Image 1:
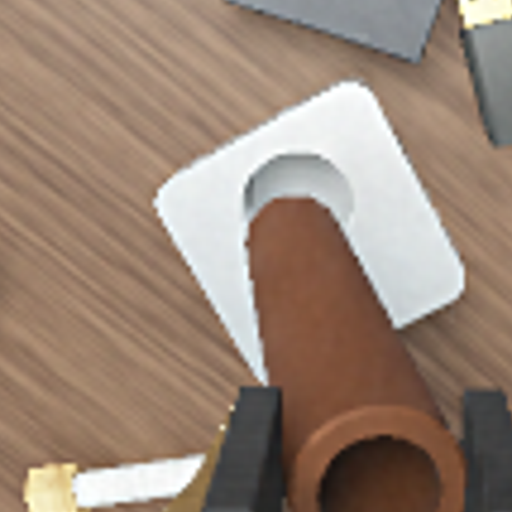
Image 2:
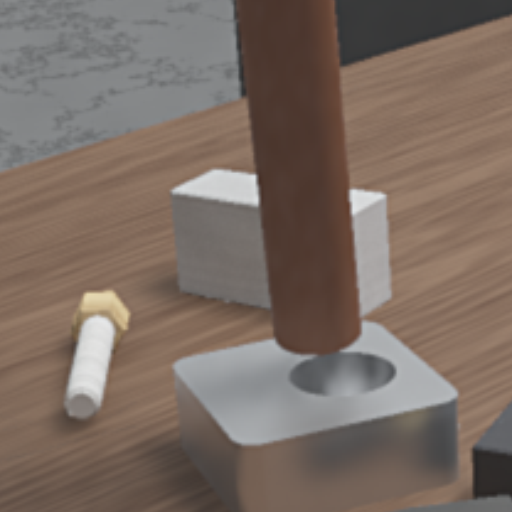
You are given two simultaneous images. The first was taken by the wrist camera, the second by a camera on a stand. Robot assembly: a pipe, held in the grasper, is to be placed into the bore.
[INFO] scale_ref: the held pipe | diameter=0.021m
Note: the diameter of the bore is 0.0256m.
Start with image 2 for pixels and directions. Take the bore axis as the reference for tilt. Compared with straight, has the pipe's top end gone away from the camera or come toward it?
Toward

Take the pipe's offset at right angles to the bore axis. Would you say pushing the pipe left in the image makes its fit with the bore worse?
Yes
